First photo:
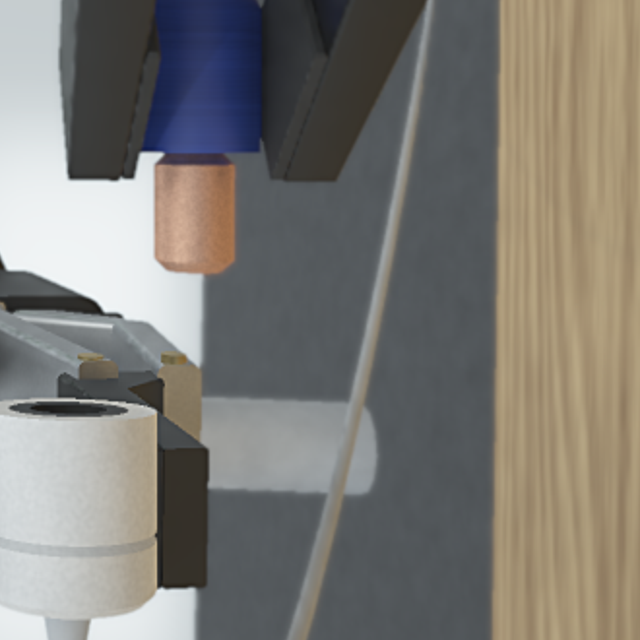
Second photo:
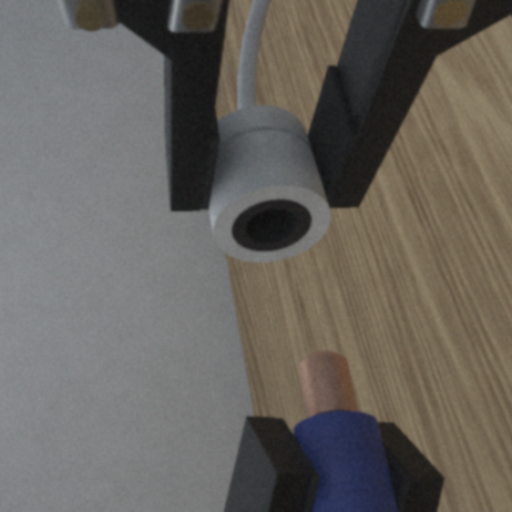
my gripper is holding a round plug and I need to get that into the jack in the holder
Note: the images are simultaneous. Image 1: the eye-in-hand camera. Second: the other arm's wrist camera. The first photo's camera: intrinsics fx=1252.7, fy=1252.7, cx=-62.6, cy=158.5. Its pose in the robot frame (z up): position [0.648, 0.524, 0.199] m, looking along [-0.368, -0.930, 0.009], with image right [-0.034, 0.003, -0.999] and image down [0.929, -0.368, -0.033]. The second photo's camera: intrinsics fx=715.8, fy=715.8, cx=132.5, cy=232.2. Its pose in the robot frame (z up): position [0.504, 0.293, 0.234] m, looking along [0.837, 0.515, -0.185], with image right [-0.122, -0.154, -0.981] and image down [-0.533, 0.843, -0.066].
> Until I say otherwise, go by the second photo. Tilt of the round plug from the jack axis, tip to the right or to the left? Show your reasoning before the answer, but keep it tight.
Tip at (321, 357)
20 mm back along its center line: (340, 458)
If it were straight, that would be at (346, 454)
The difference has a component of 5.8 px to the left
At about 5.65 px/mm, that's 5.8 / 5.65 = 1.0 mm
Its rear end leans asin(1.0 / 20) = 3° that way, so its tip points to the right
Answer: right
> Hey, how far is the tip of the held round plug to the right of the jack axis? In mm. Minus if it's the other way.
3.5
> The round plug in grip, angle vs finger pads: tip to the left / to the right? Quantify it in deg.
0°
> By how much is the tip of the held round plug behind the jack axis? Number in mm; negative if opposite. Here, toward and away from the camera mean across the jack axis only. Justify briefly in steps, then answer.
The second photo: tip at (321, 357), jack at (271, 226)
The first photo: tip at (193, 271), jack at (68, 409)
Let g be the gap along the axis, d the offset away from the second photo's camera, and s the offset to the right in the second photo
s ≈ 3.5 mm
In the second photo it looks 27.6 mm out along the axis: 0.77 g + 0.63 d - 0.01 s = 27.6
In the first photo it looks 16.3 mm out along the axis: 0.99 g - 0.1 d + 0.07 s = 16.3
Solving: g = 18.4 mm, d = 21.4 mm
Answer: 21.4
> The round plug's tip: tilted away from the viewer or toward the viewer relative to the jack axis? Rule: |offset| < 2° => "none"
toward
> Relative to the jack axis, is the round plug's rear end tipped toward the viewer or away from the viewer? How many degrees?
4° away
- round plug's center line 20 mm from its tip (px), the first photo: (194, 101)
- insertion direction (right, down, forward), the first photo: [-0.01, 1.00, -0.07]
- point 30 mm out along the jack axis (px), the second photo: (302, 361)
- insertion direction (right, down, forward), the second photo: [-0.05, -0.76, 0.65]
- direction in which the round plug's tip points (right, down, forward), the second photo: [-0.02, -0.81, 0.58]
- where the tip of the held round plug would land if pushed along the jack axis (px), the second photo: (303, 283)
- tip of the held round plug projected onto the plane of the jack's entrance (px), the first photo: (193, 429)
